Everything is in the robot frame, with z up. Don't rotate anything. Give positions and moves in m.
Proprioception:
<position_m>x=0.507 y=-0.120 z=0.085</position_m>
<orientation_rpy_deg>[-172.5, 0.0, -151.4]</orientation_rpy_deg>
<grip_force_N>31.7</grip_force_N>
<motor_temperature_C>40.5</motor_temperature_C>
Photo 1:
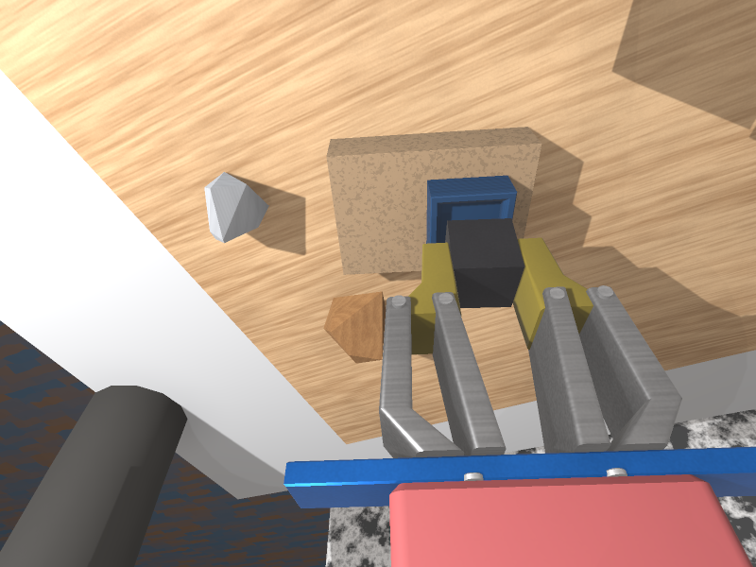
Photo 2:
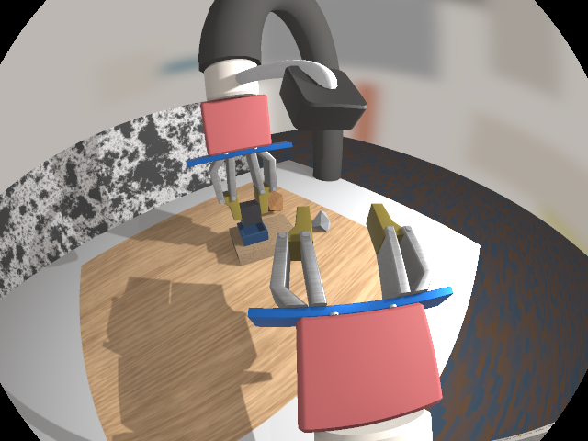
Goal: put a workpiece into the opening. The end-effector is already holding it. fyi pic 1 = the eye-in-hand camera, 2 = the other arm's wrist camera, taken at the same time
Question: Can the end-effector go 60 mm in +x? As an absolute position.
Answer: x=0.567 y=-0.120 z=0.085
